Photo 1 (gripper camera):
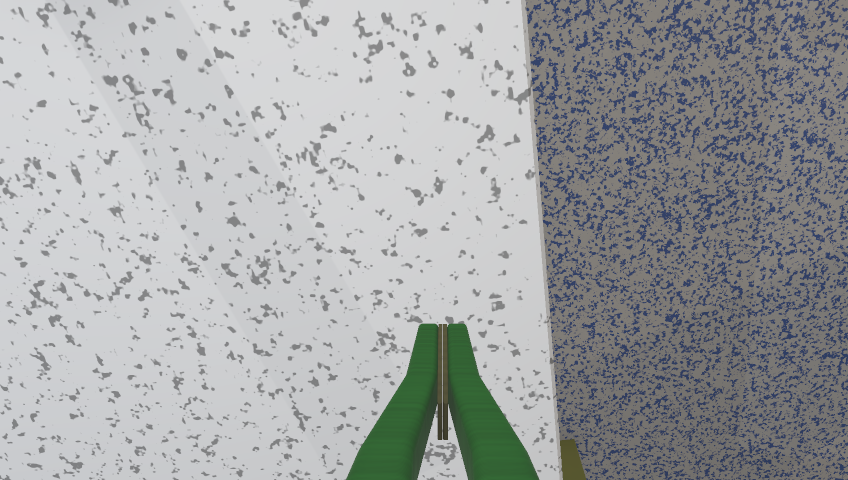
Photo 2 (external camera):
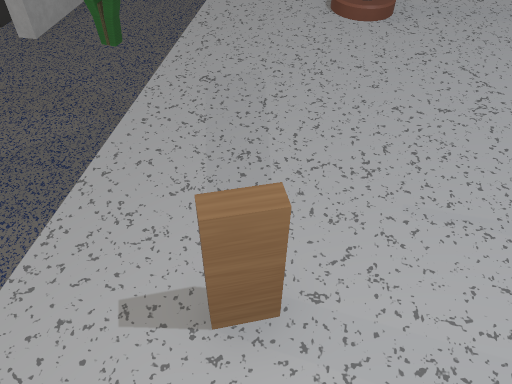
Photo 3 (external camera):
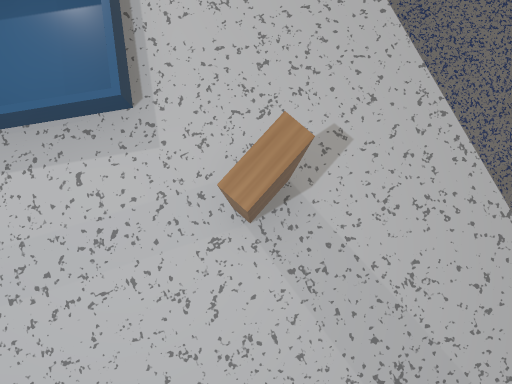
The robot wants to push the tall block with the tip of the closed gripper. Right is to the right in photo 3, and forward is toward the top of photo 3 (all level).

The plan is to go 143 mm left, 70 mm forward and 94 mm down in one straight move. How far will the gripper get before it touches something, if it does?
About 139 mm
